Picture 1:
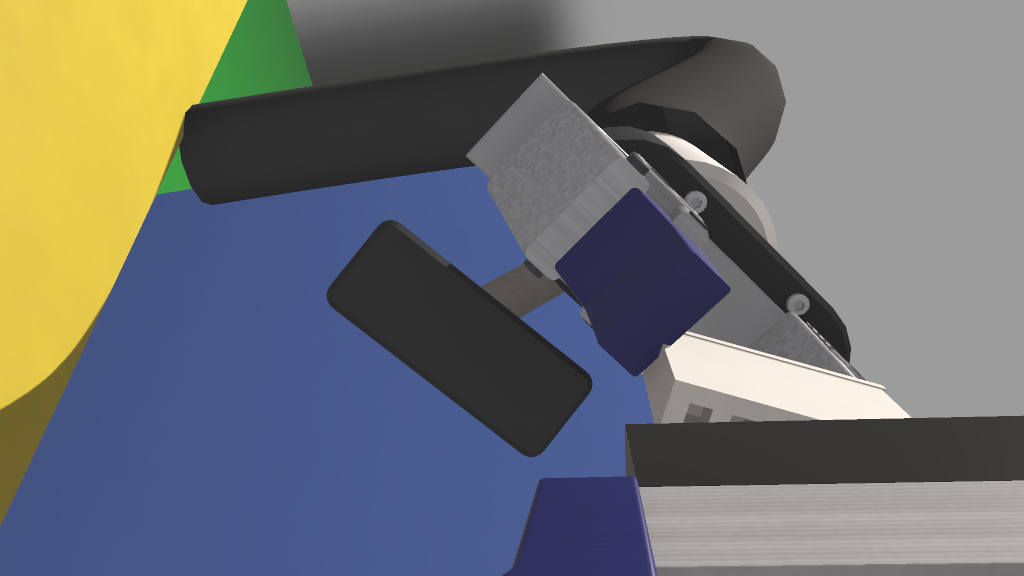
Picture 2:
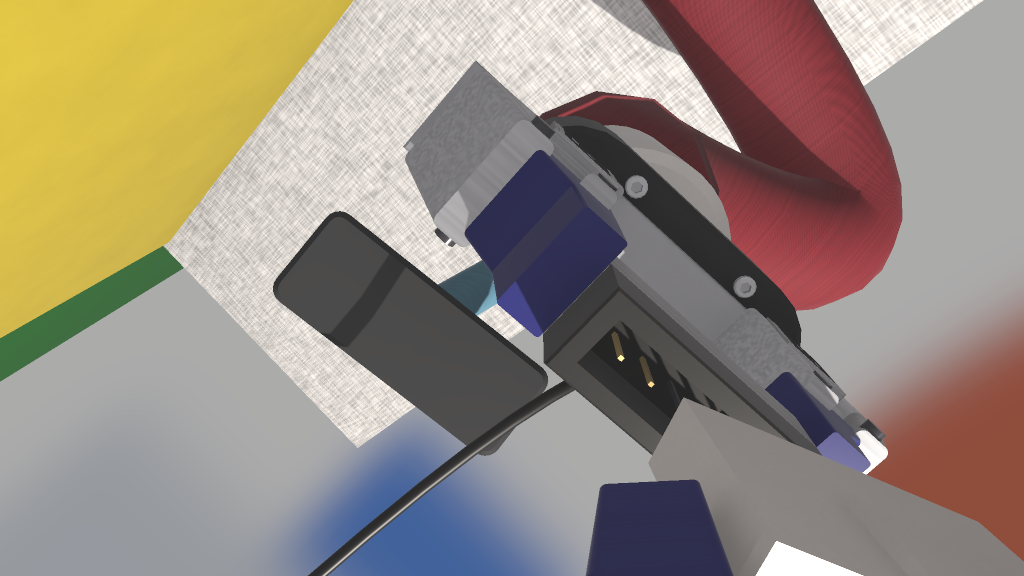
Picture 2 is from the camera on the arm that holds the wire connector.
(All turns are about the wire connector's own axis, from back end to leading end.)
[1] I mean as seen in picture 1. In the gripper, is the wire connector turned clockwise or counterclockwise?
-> counterclockwise
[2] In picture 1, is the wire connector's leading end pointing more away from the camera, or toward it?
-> toward
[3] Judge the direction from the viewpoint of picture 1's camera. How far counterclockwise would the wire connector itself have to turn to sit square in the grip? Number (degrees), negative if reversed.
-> -29
